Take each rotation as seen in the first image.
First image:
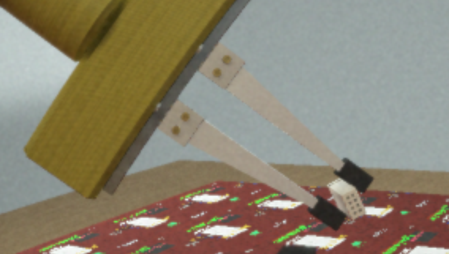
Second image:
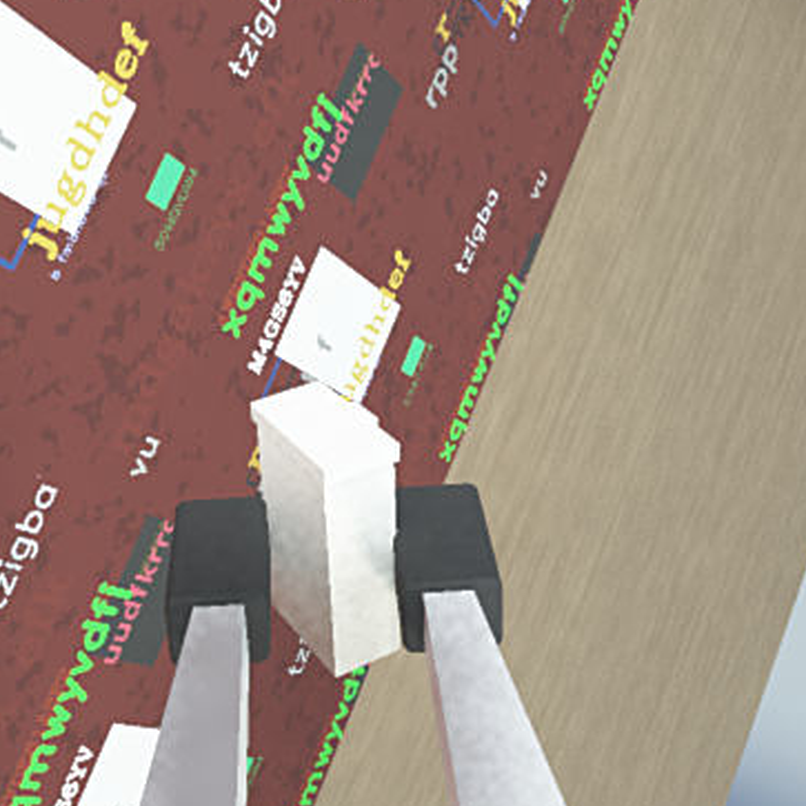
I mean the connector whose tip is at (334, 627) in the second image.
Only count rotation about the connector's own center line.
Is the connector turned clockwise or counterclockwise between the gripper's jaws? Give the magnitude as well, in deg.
Clockwise, 28 degrees
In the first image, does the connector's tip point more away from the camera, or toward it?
Toward
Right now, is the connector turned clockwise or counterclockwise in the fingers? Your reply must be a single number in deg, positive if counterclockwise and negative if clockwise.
-28
